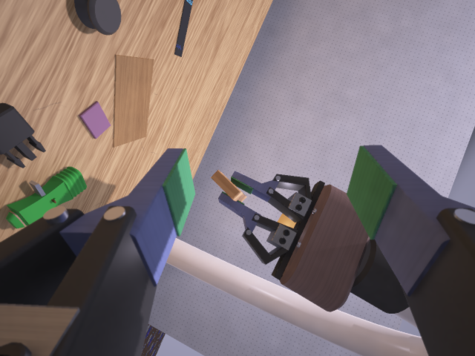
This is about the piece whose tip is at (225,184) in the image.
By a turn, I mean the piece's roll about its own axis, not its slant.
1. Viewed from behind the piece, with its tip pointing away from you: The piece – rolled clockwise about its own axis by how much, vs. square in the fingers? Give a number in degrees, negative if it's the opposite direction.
-16
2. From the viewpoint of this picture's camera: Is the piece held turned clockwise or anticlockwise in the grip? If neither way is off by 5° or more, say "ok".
clockwise
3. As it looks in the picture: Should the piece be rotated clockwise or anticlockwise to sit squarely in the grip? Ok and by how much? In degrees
16° anticlockwise
